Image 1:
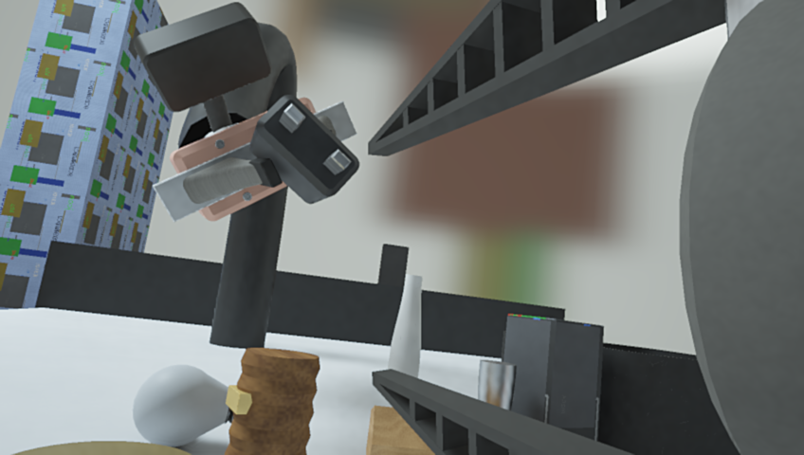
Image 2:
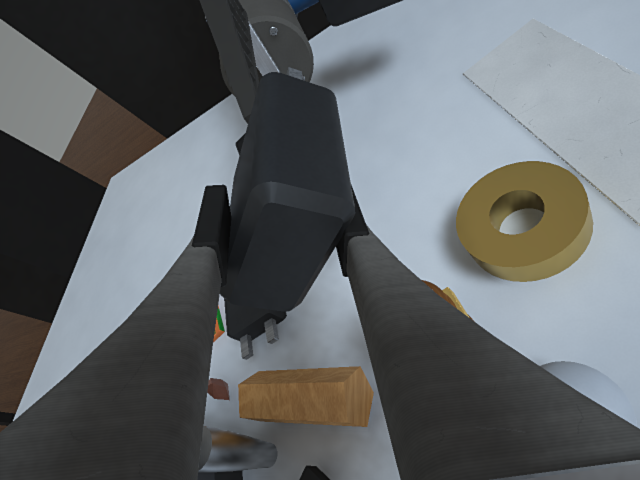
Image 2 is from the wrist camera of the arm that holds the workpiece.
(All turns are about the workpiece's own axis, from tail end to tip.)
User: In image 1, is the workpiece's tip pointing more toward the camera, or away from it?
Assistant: toward

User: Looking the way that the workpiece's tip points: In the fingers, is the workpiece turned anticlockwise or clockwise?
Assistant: clockwise

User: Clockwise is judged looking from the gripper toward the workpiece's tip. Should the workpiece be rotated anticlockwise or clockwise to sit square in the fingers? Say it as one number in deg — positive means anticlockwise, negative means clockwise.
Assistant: 19
